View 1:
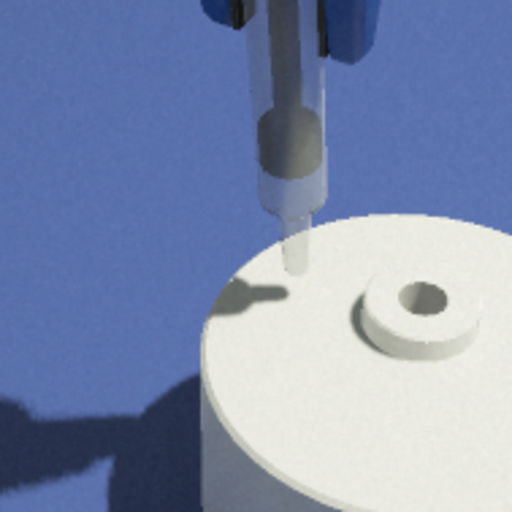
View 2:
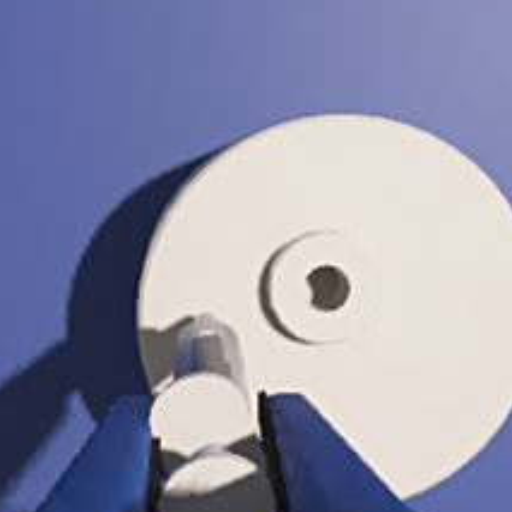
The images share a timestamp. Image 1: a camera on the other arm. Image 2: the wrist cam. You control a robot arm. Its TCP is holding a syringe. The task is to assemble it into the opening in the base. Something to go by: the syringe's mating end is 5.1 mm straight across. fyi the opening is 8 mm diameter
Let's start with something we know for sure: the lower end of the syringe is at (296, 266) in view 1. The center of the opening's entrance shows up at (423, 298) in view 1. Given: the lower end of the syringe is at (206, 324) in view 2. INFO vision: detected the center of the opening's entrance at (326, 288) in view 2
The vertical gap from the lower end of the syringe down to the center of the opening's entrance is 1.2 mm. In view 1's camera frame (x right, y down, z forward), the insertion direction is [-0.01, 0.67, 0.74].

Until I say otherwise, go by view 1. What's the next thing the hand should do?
Swing the syringe's rear end 4° right and 6° to the far side, pivoting on its tip. Shift the syringe 20.4 mm right and 3.2 mm to the near side. Then slide it straight in.
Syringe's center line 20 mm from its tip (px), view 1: (291, 172)
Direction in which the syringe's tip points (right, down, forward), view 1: [0.07, 0.60, 0.80]
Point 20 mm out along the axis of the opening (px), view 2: (345, 303)
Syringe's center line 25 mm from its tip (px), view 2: (208, 369)
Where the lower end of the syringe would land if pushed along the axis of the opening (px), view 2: (205, 323)
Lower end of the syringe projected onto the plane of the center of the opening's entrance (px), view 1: (296, 272)
